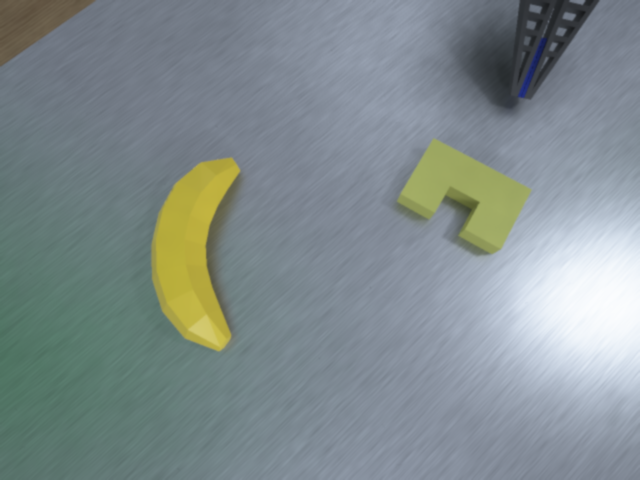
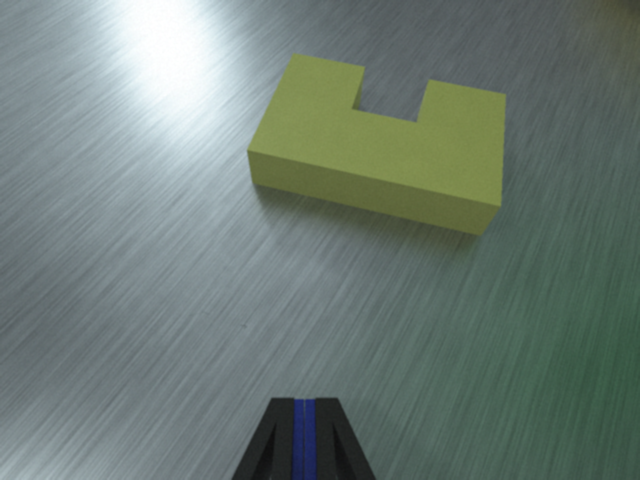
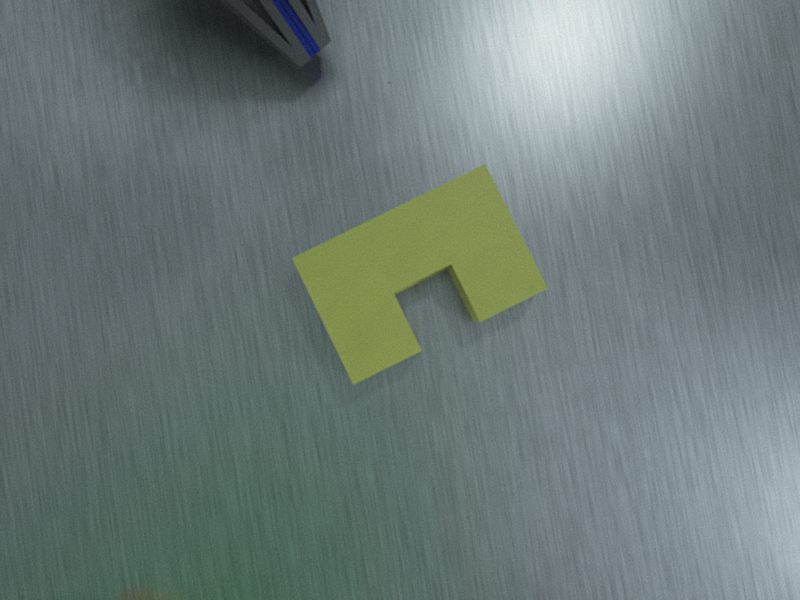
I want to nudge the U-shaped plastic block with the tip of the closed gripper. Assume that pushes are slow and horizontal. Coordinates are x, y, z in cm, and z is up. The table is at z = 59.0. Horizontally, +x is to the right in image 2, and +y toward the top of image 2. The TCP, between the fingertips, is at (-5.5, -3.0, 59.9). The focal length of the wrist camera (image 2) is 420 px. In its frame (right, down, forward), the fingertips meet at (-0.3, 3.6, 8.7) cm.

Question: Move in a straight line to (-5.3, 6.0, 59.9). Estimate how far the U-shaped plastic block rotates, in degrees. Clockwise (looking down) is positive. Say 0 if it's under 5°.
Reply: 35

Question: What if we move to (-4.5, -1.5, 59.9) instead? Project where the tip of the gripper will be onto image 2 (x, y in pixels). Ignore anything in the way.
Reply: (351, 344)

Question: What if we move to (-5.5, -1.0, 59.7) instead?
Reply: (306, 327)
